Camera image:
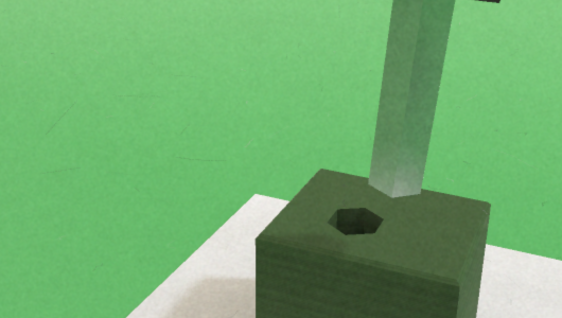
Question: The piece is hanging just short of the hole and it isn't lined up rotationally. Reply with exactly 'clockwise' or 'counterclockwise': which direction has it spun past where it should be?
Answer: counterclockwise
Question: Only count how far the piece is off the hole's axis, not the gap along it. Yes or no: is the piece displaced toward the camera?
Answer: Yes
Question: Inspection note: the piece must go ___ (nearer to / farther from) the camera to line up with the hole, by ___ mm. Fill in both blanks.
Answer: Farther from, 8.6 mm
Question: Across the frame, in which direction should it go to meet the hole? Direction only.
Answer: left
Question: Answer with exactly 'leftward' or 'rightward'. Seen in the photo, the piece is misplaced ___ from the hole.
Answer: rightward
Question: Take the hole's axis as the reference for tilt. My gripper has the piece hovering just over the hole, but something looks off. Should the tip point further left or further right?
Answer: Further right.
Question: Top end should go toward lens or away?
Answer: away
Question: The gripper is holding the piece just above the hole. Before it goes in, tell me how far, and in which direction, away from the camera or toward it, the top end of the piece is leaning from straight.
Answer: 8 degrees, toward the camera
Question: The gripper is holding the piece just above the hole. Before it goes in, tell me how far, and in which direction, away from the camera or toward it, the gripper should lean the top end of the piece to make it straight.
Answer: 8 degrees, away from the camera
